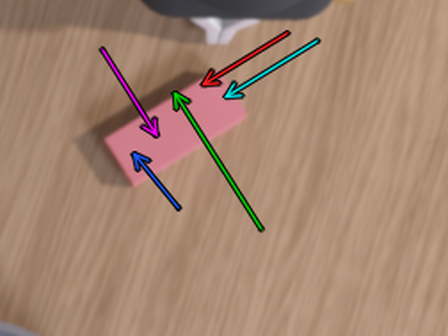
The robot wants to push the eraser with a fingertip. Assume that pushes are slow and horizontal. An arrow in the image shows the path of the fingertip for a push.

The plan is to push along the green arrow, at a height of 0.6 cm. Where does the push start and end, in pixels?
From (261, 229) to (174, 93)

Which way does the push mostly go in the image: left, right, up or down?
up

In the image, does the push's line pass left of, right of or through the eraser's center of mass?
Right of it

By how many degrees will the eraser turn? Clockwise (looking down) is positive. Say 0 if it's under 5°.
-54
